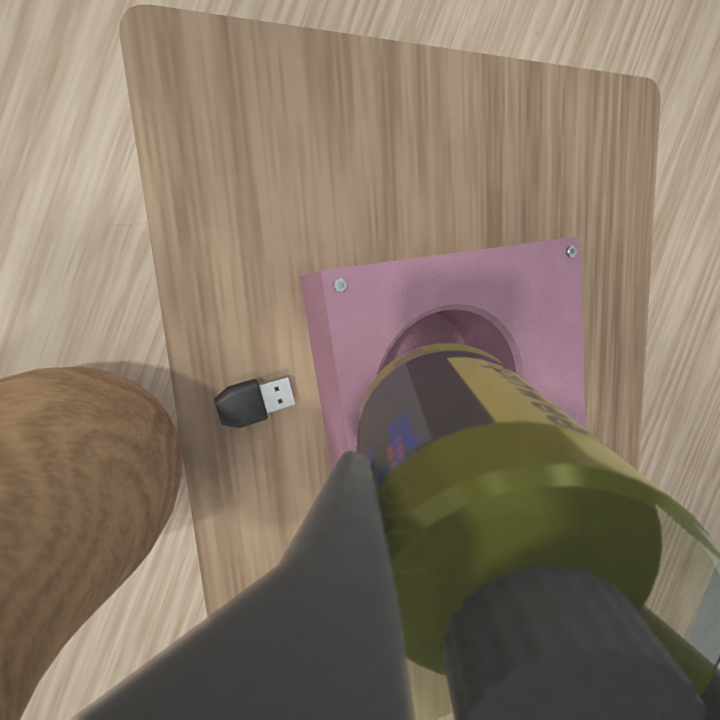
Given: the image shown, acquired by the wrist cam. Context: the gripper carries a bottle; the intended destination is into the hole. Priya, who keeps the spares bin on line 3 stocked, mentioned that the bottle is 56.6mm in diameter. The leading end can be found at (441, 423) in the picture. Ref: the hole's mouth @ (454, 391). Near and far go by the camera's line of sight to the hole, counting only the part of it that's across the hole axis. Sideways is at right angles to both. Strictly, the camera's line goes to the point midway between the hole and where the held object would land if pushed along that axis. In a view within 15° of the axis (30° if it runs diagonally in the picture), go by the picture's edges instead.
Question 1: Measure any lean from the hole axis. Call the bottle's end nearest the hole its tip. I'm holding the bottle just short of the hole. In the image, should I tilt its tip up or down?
Down
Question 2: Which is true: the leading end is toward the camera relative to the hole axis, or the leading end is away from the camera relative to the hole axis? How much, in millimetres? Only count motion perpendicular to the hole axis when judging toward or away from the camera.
9 mm toward
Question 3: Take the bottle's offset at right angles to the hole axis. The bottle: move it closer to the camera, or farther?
Farther
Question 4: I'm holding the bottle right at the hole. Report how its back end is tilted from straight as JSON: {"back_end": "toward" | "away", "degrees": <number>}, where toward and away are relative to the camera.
{"back_end": "toward", "degrees": 16}
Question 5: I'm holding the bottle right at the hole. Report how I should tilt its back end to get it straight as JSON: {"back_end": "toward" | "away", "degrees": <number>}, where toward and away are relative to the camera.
{"back_end": "away", "degrees": 16}
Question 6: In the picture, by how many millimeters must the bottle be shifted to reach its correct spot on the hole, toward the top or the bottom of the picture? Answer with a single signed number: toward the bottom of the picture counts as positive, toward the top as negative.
-12 mm
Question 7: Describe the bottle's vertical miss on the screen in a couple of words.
Too far down
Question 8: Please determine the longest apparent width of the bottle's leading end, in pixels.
156
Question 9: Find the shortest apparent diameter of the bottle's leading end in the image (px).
142
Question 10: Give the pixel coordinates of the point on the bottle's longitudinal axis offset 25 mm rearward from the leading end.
(457, 459)
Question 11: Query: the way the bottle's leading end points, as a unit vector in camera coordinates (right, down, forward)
[0.02, -0.25, 0.97]
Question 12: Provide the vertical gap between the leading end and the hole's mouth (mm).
14
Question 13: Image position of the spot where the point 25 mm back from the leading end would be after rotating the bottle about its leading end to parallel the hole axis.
(488, 449)
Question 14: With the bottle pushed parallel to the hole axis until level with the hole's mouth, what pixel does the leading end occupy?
(421, 412)
